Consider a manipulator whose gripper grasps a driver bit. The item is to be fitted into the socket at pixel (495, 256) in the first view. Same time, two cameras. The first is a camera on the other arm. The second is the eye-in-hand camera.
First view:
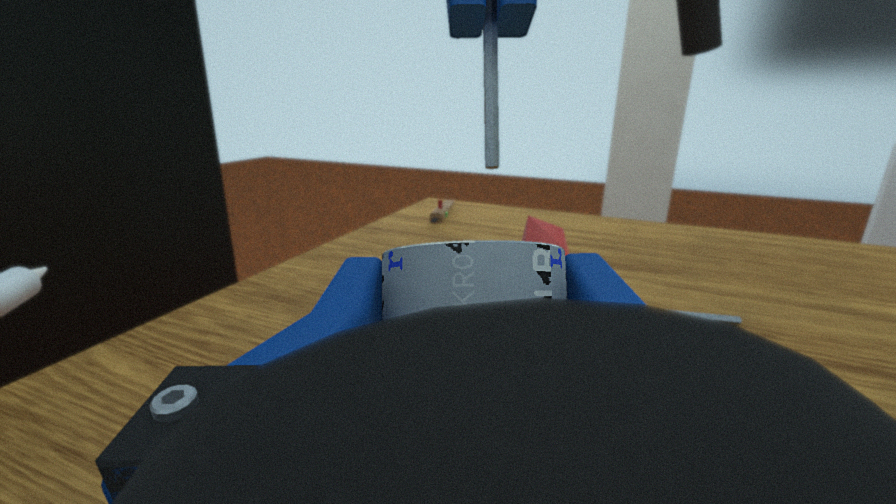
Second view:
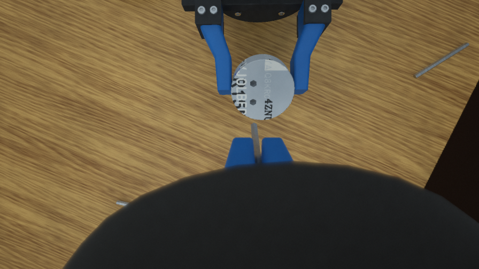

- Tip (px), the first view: [492, 168]
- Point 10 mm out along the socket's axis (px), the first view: [494, 217]
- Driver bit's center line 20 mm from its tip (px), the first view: [491, 94]
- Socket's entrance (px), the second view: [253, 102]
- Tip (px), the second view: [253, 125]
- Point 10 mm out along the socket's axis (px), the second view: [253, 108]
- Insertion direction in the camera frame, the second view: [0.01, -0.50, 0.86]
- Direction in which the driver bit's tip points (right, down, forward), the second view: [0.02, -0.41, 0.91]
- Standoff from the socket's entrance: 24.6 mm
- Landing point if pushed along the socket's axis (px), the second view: [252, 108]
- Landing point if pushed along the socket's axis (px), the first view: [494, 258]
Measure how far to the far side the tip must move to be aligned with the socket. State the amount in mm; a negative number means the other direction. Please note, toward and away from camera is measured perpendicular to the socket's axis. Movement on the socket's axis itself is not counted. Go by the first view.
-5.0
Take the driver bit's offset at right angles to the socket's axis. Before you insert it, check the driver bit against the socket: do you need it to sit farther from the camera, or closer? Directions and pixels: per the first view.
Closer
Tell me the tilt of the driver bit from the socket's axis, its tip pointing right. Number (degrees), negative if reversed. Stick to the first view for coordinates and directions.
-1
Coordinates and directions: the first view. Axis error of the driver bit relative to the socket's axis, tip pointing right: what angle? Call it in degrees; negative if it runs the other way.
-1
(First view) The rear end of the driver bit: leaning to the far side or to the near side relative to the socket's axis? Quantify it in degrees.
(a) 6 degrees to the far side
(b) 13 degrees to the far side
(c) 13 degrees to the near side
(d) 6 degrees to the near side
d
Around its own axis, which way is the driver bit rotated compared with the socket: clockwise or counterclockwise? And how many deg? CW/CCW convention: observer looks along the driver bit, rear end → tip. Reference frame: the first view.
Hard to tell from this view: probably between 5 degrees clockwise and 25 degrees counterclockwise. A closer look or another angle would help.
